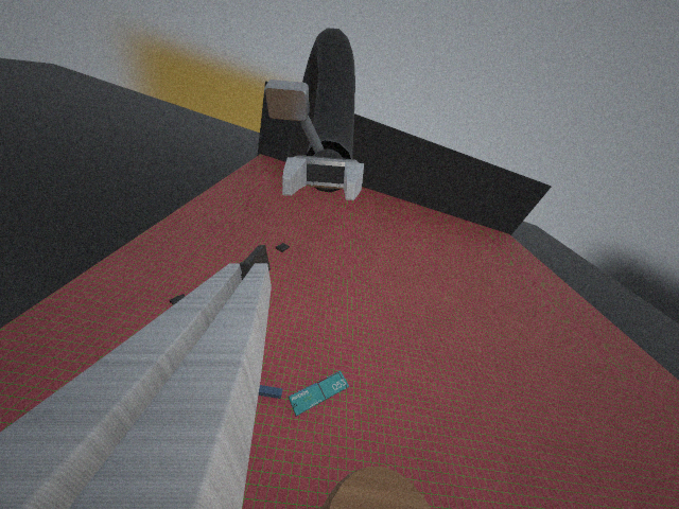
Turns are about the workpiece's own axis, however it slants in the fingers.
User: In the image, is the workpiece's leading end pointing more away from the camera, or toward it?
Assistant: Away
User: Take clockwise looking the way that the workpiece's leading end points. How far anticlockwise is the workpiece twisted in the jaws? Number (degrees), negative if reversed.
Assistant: 3
